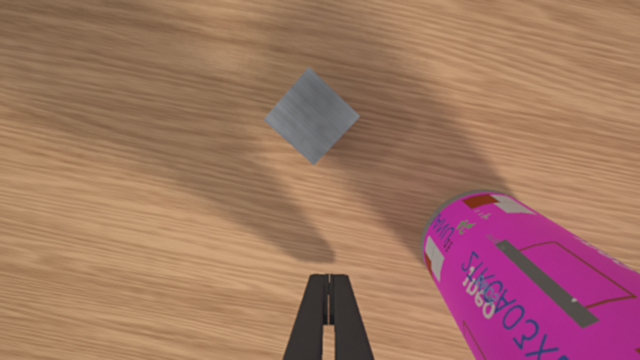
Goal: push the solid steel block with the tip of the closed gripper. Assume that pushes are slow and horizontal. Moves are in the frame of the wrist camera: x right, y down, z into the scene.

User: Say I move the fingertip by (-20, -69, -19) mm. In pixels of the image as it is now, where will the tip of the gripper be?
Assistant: (282, 125)

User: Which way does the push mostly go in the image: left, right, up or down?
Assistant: up

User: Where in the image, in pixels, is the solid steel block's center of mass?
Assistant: (312, 116)

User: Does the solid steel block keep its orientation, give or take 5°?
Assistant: No.
